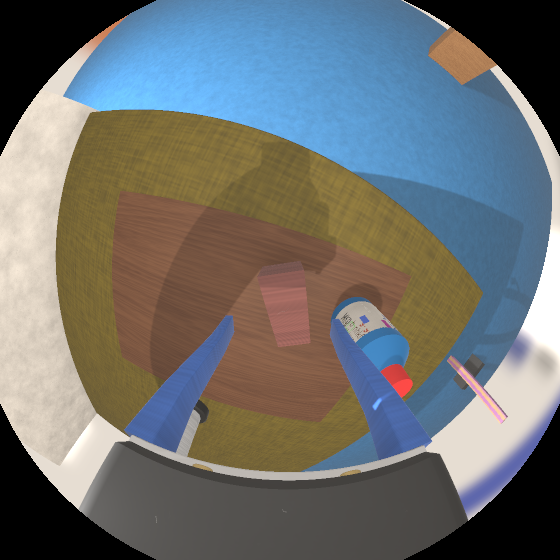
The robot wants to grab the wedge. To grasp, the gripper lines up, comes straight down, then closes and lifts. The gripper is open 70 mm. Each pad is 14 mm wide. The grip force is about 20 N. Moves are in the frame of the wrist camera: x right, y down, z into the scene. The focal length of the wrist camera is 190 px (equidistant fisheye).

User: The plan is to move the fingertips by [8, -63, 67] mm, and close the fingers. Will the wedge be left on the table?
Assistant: Yes.
